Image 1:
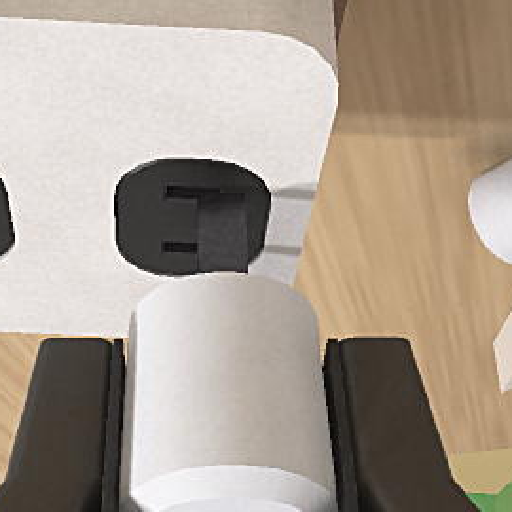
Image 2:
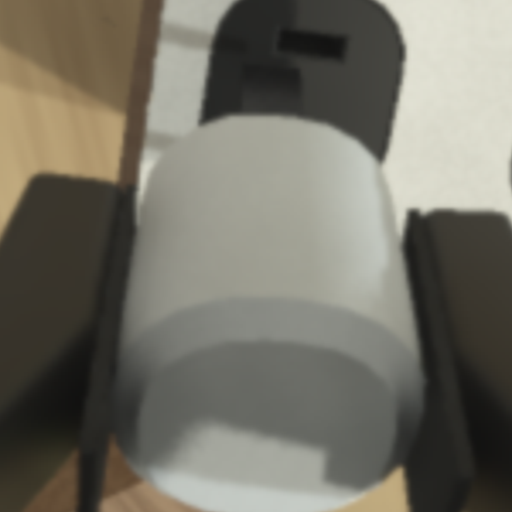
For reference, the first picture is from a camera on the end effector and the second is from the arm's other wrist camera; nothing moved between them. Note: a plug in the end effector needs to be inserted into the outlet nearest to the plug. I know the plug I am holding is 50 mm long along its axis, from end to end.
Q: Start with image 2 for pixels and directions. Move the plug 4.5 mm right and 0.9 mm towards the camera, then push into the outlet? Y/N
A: No. Swing the plug's tail end 4° right and 8° towards the camera, pivoting on its leading end. Roll it 3° clockwise, as seen from its tail end. Then make that move, and guide it straight in.
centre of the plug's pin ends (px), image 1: [219, 229]
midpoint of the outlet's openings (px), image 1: [191, 223]
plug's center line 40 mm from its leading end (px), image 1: [226, 470]
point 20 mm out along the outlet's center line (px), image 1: [187, 342]
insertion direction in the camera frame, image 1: [0.03, -0.87, 0.50]
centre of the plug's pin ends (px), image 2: [264, 120]
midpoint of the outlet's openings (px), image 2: [301, 97]
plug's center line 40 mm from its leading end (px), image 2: [266, 356]
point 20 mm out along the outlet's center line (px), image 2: [317, 166]
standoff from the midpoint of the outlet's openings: 2.7 mm
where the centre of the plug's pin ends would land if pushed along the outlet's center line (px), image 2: [263, 111]
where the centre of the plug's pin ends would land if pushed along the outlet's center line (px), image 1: [219, 214]
